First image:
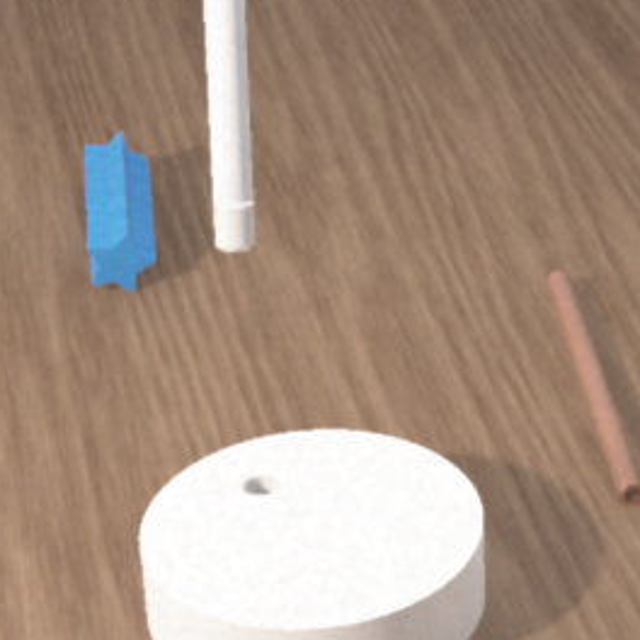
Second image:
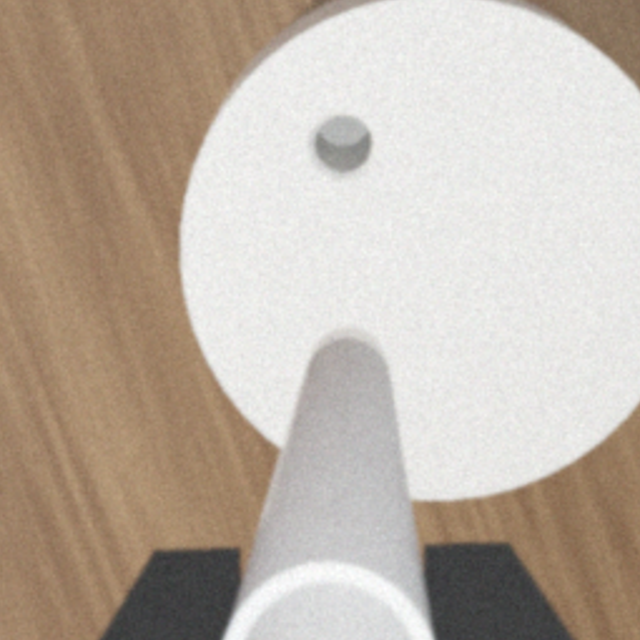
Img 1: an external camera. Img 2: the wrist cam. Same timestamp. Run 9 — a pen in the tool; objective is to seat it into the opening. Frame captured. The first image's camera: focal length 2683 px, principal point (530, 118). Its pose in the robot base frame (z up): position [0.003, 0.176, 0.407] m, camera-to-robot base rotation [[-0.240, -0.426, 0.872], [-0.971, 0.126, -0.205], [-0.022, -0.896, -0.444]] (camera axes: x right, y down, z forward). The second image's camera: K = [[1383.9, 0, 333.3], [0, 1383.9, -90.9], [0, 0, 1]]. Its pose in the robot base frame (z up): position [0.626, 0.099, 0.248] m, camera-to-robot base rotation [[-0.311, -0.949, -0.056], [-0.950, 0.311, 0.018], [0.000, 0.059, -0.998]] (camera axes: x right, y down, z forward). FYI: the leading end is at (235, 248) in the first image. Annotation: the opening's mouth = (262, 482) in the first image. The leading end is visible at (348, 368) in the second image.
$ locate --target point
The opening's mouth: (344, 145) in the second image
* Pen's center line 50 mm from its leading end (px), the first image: (226, 42)
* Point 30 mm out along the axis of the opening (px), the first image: (254, 381)
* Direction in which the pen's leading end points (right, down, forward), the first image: [0.02, 0.98, 0.21]
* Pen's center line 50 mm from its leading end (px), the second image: (342, 455)
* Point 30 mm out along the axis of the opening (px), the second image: (345, 192)
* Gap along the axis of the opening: 72.9 mm
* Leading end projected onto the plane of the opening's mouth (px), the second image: (343, 196)
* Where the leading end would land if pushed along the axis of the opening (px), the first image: (256, 501)

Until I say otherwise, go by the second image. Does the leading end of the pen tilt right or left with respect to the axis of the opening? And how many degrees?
Right, 1°

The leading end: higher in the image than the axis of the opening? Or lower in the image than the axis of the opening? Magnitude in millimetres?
Lower, 8.6 mm

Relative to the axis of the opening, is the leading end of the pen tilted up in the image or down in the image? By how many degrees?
Down, 14°

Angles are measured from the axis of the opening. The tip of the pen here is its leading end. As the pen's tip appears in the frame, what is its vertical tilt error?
Tip tilted down

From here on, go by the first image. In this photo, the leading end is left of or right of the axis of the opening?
Left

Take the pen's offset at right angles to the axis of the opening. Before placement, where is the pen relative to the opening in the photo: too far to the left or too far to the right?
It's too far to the left.

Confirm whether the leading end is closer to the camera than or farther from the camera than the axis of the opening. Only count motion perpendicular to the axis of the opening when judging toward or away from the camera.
Closer

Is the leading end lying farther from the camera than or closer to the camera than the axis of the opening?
Closer

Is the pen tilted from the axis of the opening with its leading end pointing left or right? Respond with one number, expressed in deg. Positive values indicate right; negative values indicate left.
-2

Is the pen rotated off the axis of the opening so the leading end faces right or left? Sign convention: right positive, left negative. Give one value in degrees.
-2
